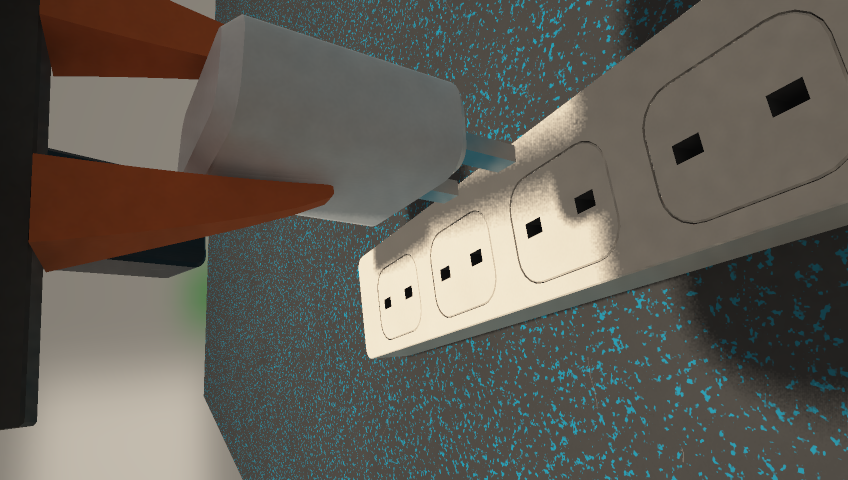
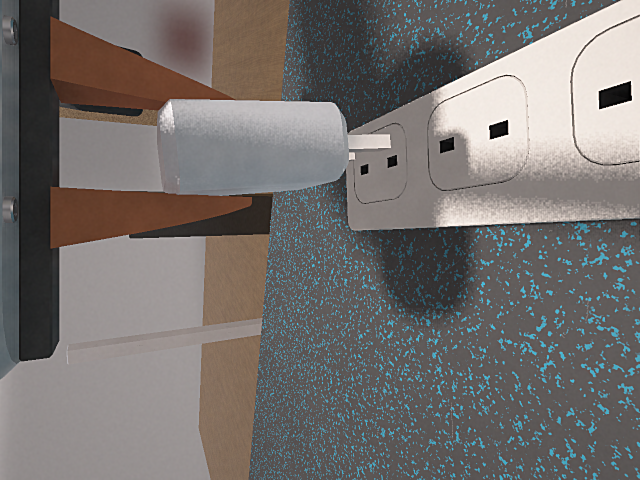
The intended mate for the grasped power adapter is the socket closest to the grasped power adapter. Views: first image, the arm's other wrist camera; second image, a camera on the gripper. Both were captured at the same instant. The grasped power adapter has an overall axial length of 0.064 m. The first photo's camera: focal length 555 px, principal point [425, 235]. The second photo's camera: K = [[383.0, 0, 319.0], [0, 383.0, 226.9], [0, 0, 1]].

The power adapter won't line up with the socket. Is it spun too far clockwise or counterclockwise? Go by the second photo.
It's spun 2° too far clockwise.
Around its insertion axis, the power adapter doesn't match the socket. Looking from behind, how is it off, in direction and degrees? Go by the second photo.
Clockwise by 2°
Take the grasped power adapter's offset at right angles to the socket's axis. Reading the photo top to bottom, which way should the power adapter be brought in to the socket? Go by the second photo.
Toward the top
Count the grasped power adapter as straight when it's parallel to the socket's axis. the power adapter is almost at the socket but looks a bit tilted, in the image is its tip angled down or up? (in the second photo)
its tip is angled up.
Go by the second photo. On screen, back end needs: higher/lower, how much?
Higher, 6°
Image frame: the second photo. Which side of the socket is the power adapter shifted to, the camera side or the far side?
The far side, 10.6 mm.
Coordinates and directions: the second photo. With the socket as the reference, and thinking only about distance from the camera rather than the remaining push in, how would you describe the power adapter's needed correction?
Closer to the camera
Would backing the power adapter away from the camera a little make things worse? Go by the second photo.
Yes
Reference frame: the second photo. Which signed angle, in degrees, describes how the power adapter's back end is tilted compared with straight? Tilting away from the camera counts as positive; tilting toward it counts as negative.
+2°
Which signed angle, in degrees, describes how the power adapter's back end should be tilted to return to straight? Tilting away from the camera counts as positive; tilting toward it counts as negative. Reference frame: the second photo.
-2°
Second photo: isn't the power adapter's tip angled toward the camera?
yes
